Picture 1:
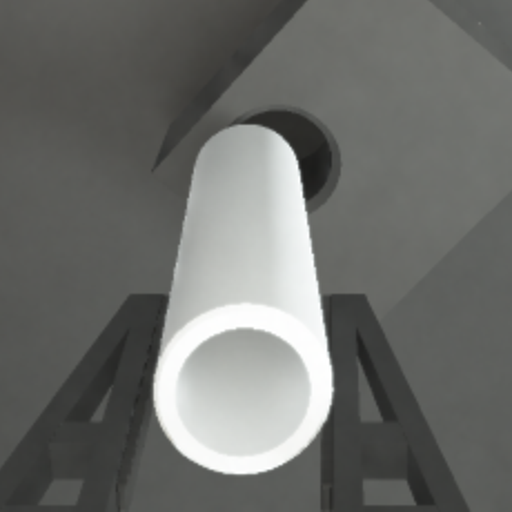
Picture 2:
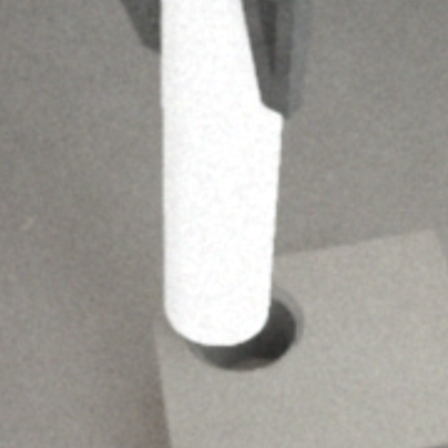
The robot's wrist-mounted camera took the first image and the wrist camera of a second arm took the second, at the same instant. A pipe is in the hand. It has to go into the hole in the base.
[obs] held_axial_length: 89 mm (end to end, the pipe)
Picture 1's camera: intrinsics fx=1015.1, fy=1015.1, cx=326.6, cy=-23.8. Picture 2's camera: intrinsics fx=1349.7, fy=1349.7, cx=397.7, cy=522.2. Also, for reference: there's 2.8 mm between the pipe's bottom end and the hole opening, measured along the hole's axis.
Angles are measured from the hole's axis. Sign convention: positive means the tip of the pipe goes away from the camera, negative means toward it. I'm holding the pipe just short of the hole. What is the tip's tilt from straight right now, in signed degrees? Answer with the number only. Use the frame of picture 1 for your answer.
9.0

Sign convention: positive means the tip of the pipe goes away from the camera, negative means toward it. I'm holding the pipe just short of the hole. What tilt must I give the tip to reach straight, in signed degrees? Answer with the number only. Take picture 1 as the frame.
-9.0

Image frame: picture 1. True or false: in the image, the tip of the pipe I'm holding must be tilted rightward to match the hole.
True

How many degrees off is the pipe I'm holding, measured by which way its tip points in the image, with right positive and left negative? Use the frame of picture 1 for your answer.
-3.1°

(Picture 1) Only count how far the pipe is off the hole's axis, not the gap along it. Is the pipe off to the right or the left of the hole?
It's off to the left.

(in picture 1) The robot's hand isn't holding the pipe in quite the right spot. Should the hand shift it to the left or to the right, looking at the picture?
It should shift it to the right.

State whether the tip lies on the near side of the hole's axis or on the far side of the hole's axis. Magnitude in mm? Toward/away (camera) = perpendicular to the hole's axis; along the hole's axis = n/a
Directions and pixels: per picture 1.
Far side, 2 mm
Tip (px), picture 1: (246, 175)
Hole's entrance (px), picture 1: (277, 164)
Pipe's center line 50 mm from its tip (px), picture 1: (245, 268)
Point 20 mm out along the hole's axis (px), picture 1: (272, 208)
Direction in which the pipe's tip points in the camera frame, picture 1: [-0.07, -0.10, 0.99]
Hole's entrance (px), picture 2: (244, 325)
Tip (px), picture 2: (216, 307)
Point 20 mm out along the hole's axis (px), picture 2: (232, 262)
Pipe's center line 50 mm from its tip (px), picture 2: (222, 120)
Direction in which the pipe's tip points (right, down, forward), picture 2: [-0.13, 0.59, 0.79]
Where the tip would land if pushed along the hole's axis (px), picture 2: (218, 316)
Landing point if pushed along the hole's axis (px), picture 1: (247, 169)
